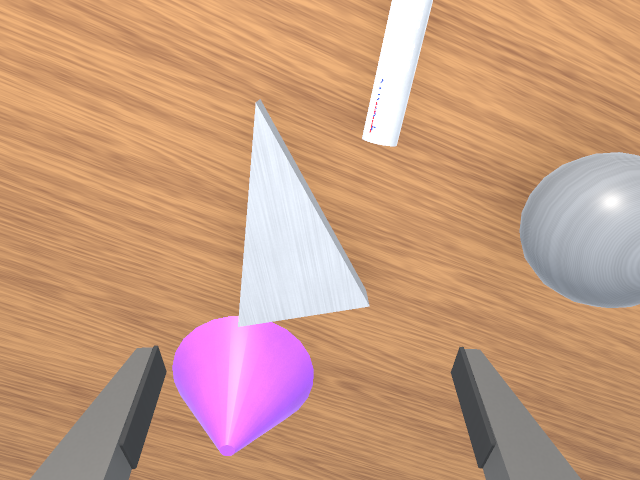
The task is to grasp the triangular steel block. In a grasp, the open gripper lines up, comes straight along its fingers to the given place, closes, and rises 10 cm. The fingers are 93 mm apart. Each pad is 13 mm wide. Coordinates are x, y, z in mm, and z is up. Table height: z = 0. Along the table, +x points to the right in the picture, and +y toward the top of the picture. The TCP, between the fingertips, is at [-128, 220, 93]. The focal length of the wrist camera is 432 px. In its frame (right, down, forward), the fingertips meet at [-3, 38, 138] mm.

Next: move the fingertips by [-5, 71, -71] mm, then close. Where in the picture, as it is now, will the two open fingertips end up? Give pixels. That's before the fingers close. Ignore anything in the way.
[181, 101] and [410, 105]

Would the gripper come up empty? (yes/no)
yes

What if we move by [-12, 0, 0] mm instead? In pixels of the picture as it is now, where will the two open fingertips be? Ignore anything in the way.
[123, 358] and [415, 359]

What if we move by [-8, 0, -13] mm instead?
[151, 334] and [420, 335]
